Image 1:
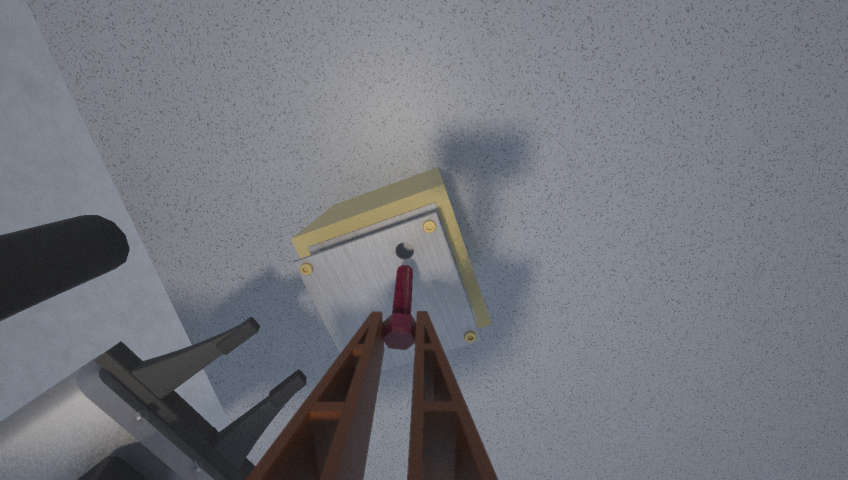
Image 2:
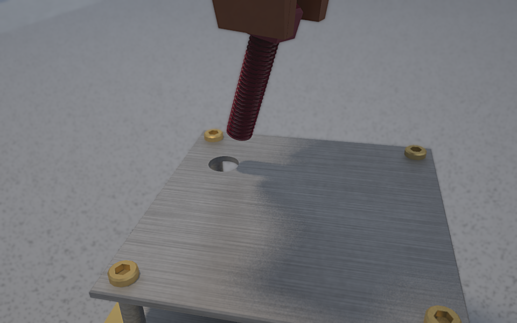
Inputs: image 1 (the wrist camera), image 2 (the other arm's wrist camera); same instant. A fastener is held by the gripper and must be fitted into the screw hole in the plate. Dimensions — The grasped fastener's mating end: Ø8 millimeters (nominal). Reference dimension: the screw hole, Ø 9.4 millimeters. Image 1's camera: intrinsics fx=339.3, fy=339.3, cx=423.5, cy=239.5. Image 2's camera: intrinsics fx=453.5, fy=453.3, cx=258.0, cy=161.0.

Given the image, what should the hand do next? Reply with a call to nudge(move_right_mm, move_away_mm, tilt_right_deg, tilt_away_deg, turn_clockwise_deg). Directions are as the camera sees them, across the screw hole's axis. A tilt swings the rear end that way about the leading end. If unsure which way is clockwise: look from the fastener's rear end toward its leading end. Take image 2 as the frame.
nudge(-5.1, 2.8, -14, 11, 0)
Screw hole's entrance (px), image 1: (404, 251)
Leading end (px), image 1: (405, 270)
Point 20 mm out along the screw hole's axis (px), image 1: (401, 265)
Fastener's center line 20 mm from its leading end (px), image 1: (402, 301)
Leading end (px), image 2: (239, 132)
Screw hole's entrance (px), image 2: (223, 163)
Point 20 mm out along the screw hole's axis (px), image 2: (219, 103)
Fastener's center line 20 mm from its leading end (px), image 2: (255, 73)
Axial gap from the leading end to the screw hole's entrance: 11.7 mm
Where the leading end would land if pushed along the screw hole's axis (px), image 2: (240, 167)
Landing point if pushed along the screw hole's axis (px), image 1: (406, 261)
